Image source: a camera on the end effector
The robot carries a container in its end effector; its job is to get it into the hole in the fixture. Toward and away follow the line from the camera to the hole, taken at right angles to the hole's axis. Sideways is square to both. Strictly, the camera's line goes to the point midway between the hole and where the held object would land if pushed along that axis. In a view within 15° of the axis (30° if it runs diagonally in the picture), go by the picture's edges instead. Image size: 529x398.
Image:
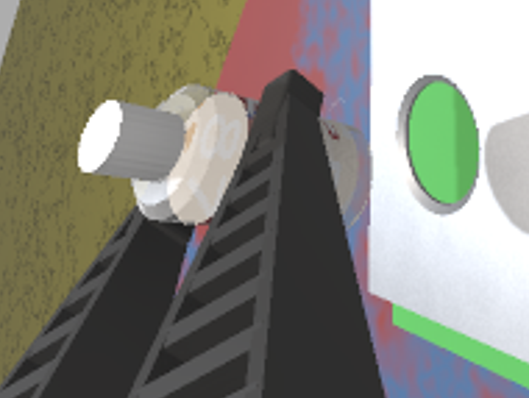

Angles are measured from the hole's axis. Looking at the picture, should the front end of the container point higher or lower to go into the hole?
higher

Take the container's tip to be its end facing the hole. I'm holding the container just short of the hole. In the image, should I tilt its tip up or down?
Up

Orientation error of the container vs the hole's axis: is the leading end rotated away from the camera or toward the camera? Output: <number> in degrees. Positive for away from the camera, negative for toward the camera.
14

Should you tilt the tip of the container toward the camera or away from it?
toward

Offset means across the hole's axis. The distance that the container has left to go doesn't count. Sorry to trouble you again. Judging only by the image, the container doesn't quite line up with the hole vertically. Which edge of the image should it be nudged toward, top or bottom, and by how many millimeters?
Top, 4 mm

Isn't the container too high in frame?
No

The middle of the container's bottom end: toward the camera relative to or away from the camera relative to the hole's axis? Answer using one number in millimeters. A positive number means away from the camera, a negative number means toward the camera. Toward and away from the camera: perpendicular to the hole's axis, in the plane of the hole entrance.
-1

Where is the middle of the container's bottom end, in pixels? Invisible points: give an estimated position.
[341, 179]

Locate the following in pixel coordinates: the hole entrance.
[435, 142]

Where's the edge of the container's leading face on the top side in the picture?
[344, 136]

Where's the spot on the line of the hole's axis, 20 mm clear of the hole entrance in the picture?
[368, 154]

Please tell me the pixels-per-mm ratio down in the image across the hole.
4.6

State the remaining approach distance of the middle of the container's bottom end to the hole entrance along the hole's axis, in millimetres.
28 mm

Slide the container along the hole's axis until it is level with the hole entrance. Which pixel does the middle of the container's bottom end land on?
[441, 159]
